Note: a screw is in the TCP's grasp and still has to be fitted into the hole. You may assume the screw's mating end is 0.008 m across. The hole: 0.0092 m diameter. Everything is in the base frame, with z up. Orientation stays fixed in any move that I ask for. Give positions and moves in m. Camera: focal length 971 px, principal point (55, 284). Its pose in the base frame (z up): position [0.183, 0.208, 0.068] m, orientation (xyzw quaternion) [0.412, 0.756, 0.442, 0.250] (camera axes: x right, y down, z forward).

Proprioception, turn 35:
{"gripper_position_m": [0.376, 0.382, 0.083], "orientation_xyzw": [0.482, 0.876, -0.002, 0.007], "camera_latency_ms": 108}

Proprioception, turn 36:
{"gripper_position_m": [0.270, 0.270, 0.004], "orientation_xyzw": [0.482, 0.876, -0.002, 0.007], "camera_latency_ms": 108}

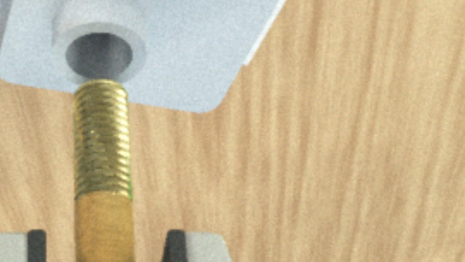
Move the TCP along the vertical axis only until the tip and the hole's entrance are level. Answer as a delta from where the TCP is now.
[0.000, 0.000, -0.002]

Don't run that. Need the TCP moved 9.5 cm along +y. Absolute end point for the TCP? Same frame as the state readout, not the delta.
[0.270, 0.365, 0.004]

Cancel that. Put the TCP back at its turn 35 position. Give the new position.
[0.376, 0.382, 0.083]
